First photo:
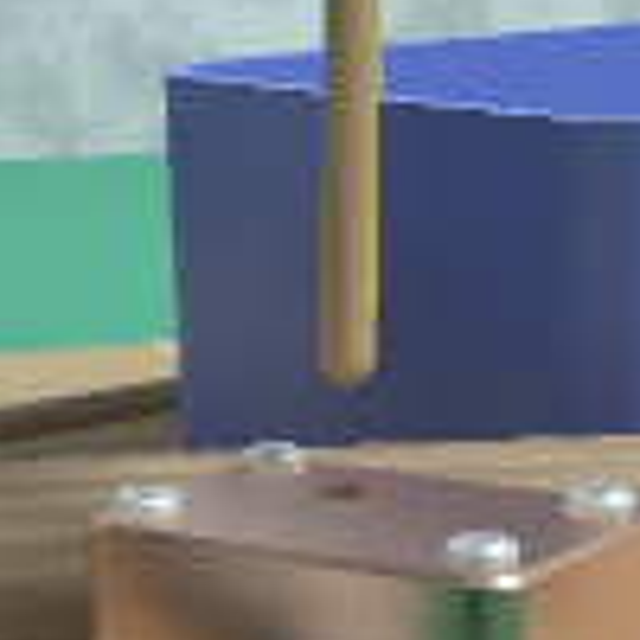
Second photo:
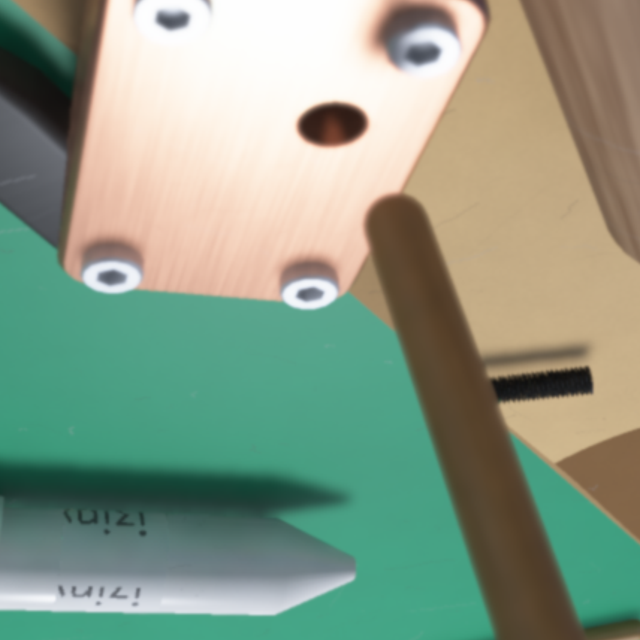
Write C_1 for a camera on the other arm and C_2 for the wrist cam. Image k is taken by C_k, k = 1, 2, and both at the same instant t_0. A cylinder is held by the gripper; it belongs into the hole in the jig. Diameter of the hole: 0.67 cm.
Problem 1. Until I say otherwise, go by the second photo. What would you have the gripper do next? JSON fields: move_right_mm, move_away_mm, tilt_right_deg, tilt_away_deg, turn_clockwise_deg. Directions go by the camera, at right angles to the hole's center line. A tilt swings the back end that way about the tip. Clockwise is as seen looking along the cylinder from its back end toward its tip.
{"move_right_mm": -4.0, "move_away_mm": 1.0, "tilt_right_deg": -10, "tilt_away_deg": 0, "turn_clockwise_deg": 0}
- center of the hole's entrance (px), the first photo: (349, 491)
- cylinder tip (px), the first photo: (346, 386)
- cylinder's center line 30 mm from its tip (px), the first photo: (351, 72)
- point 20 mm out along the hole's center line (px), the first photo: (343, 285)
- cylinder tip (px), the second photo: (387, 200)
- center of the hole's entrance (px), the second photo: (332, 124)
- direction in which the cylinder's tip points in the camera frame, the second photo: [-0.24, -0.74, 0.63]
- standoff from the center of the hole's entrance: 9.5 mm
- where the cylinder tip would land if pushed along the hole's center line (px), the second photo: (376, 112)
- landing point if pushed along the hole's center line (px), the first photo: (349, 481)
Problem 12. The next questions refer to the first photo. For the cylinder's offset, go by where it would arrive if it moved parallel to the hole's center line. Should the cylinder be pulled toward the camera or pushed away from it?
pulled
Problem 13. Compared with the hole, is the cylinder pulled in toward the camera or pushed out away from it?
Pushed out
